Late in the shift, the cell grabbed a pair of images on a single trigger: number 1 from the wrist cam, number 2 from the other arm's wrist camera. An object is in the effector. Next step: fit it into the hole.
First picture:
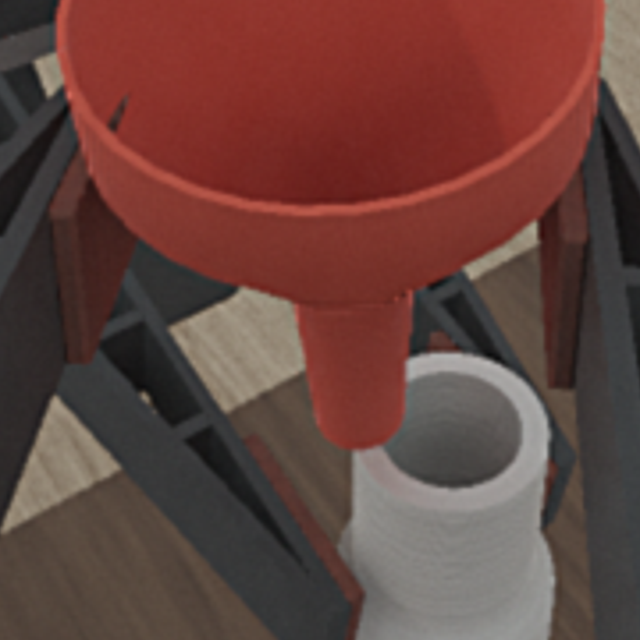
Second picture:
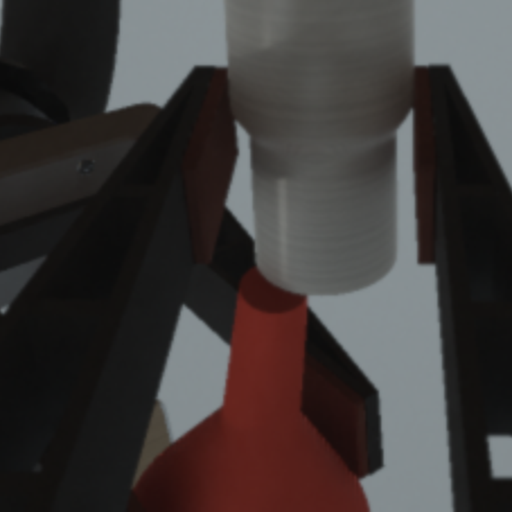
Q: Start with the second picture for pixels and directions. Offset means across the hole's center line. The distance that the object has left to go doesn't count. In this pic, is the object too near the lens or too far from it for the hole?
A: Too near

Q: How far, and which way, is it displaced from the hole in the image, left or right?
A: 8 mm left

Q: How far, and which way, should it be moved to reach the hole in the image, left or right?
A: 8 mm right

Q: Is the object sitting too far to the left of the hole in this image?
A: Yes

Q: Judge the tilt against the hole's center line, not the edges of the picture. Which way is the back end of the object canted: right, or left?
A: It's canted left.

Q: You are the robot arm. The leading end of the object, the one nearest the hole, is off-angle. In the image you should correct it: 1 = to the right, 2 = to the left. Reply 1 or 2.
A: 2

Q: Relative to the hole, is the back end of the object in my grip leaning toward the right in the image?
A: No

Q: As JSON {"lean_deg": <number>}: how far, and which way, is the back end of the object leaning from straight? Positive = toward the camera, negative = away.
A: {"lean_deg": -9}

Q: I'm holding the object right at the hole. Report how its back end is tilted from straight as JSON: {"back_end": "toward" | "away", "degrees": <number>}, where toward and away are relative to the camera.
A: {"back_end": "away", "degrees": 9}

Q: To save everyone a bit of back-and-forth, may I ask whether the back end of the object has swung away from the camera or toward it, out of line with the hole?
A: Away
